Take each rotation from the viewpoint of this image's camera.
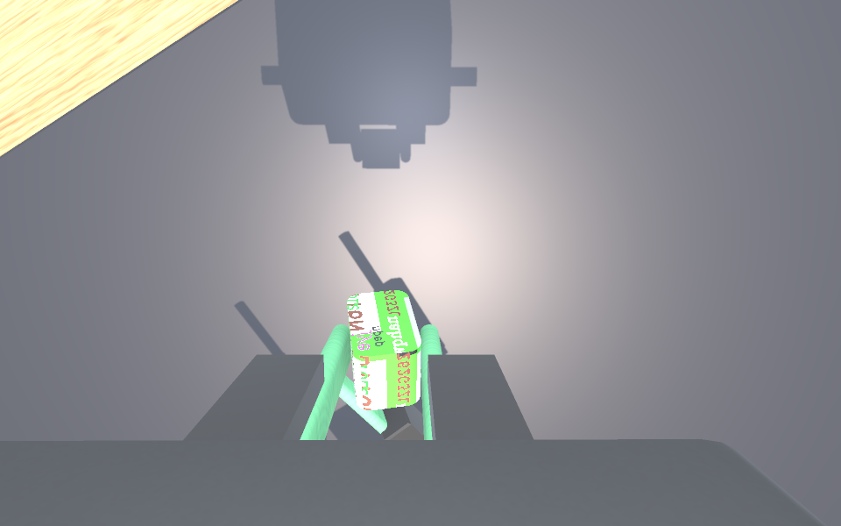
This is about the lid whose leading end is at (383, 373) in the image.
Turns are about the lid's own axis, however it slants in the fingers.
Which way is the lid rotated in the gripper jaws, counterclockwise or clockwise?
Counterclockwise
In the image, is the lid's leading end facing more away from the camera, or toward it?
Away
